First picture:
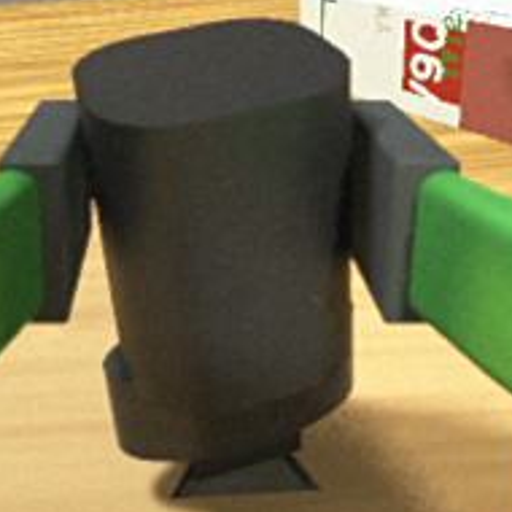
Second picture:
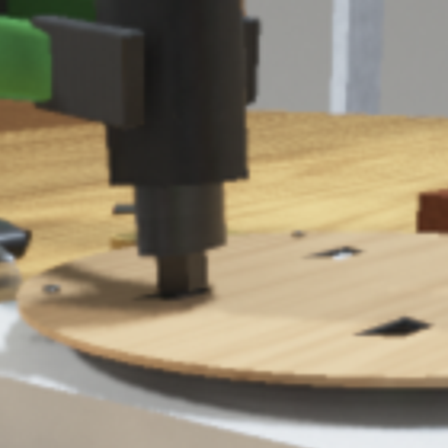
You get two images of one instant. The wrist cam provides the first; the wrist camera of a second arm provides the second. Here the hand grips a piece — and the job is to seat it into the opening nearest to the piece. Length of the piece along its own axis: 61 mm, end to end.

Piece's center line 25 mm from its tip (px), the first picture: [230, 318]
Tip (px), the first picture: [242, 451]
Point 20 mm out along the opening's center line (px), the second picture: [177, 201]

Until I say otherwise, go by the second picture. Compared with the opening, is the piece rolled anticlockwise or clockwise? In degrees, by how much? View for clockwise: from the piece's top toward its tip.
15 deg anticlockwise
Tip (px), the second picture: [186, 288]

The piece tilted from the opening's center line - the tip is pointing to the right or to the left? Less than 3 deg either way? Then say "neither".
neither

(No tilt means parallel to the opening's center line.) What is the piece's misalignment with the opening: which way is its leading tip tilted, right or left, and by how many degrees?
Right, 2 degrees

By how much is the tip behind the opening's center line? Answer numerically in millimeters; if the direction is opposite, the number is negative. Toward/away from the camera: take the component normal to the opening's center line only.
-1.5

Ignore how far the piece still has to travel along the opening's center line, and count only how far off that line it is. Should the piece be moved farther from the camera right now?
Yes
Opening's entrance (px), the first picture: [242, 469]
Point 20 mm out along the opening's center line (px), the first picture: [237, 357]
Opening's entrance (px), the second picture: [179, 293]
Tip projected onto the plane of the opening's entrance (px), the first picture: [242, 458]
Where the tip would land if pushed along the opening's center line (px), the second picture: [186, 294]

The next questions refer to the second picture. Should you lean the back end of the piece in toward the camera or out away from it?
toward

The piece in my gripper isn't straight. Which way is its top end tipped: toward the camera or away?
Away from the camera.
